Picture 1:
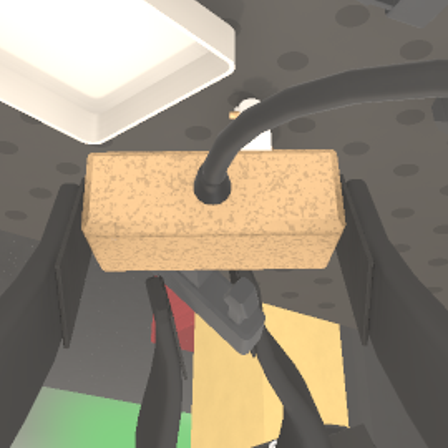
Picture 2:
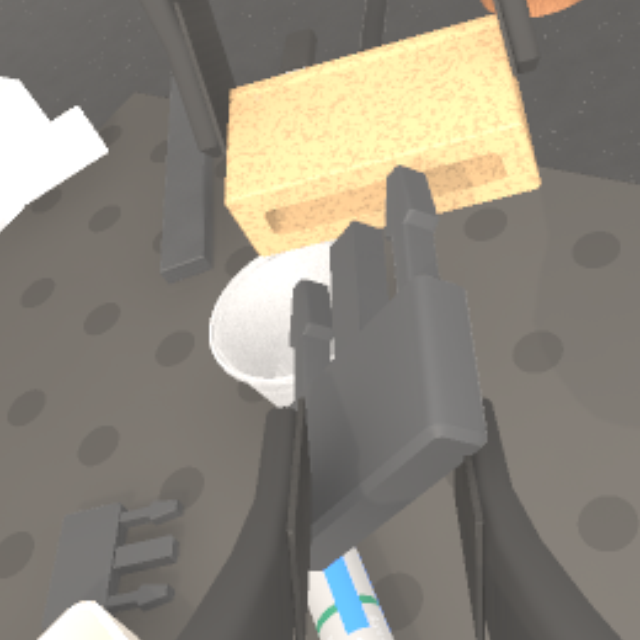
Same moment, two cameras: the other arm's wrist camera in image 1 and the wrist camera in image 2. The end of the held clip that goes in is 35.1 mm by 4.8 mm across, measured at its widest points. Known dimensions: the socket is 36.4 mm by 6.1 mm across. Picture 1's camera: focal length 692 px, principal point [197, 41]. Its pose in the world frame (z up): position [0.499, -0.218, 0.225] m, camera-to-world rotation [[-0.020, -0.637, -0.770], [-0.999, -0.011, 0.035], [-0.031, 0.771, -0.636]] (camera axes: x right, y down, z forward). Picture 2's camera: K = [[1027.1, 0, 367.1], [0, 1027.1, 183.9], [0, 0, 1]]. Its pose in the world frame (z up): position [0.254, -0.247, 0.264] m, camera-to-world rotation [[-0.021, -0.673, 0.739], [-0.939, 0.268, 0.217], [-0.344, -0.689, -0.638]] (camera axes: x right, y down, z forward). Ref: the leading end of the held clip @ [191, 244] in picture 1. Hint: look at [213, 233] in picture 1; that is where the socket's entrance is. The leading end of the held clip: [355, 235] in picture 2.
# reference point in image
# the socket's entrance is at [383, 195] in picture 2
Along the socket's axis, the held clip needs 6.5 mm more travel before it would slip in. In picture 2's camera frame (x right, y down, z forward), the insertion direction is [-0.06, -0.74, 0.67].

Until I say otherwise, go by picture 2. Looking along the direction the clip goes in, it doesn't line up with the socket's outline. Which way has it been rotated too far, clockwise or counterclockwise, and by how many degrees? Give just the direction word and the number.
counterclockwise 42

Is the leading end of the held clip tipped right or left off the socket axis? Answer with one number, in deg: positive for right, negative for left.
0

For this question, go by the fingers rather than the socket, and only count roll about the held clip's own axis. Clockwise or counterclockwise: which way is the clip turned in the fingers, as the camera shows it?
clockwise

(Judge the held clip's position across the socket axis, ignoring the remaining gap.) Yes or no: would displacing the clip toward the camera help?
Yes

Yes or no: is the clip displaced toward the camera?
No
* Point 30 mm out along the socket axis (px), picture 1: [213, 273]
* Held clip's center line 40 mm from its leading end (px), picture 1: [196, 291]
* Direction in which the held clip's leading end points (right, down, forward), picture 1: [-0.02, -0.55, -0.83]
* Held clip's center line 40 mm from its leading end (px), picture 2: [372, 498]
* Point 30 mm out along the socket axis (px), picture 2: [399, 370]
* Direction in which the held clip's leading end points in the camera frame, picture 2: [-0.06, -0.74, 0.67]
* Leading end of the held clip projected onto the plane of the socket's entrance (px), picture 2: [353, 201]
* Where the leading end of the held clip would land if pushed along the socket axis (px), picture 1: [190, 235]
